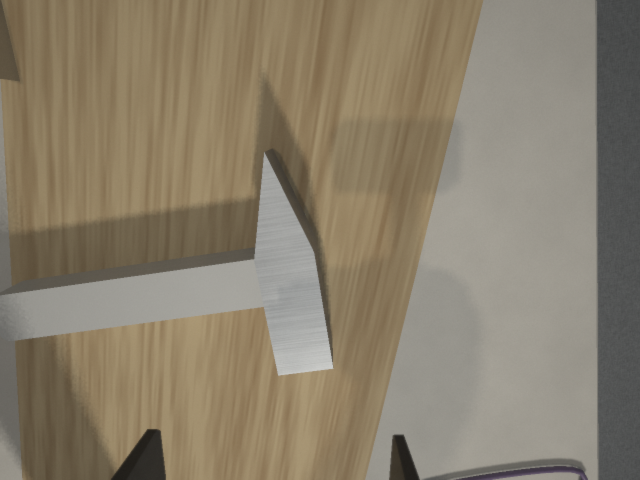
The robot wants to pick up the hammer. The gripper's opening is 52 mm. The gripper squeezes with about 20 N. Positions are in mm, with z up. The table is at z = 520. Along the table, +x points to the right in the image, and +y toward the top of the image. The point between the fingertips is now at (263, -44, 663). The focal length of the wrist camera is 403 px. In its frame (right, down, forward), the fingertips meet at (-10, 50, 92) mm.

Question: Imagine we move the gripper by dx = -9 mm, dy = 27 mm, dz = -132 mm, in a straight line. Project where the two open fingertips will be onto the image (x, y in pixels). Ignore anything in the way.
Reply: (239, 215) and (338, 216)

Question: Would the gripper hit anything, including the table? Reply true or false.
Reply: false

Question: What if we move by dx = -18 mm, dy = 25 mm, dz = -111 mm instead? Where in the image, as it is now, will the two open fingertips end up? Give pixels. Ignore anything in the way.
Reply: (209, 227) and (319, 229)

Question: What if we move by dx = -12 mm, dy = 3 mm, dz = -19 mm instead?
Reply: (145, 390) and (335, 394)

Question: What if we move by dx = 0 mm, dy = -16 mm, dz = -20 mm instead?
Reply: (195, 444) and (377, 448)

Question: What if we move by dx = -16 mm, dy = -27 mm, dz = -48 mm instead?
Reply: (178, 408) and (321, 412)
